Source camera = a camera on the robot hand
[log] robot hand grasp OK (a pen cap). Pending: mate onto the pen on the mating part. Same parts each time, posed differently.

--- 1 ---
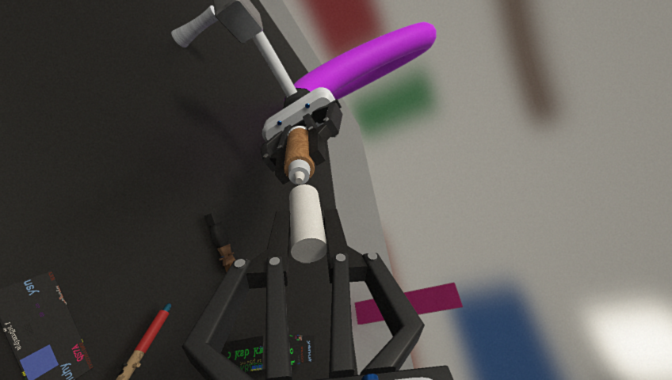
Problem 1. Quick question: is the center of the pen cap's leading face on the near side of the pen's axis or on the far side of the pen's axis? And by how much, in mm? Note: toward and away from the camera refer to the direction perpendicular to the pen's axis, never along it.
5.0 mm to the far side
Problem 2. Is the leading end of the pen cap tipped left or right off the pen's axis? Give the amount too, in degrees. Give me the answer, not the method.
3° left
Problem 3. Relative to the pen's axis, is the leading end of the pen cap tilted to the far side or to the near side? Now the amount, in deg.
3° to the near side

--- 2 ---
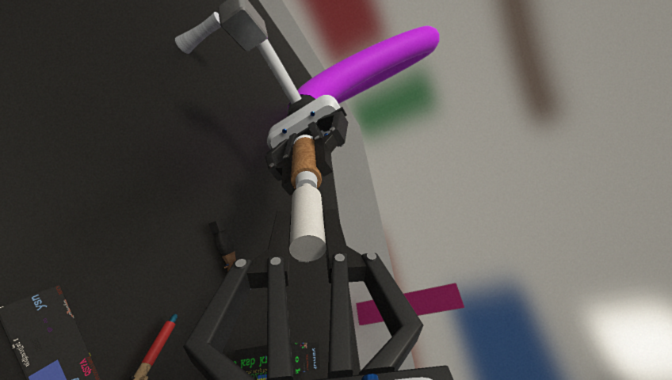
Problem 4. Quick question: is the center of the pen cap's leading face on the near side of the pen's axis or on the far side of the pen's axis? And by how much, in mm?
0.0 mm
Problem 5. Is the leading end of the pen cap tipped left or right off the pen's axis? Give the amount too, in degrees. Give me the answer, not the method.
0°
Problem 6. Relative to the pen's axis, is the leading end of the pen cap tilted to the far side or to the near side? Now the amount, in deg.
0°
